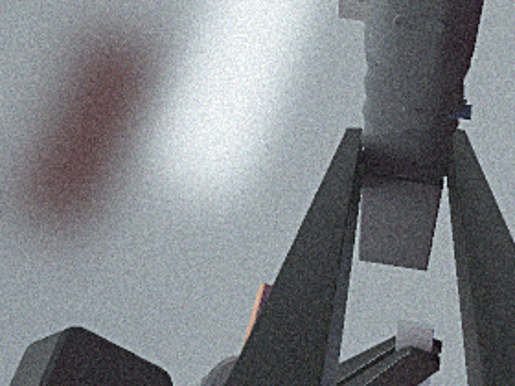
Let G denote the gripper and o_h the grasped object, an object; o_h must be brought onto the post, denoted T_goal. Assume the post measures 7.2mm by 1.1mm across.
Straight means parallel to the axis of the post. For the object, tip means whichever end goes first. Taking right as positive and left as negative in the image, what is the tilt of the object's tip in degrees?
-3°
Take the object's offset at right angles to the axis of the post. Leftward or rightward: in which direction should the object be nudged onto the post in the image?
Rightward
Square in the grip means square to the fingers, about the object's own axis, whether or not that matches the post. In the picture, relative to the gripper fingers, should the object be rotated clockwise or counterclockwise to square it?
It should be rotated counterclockwise.
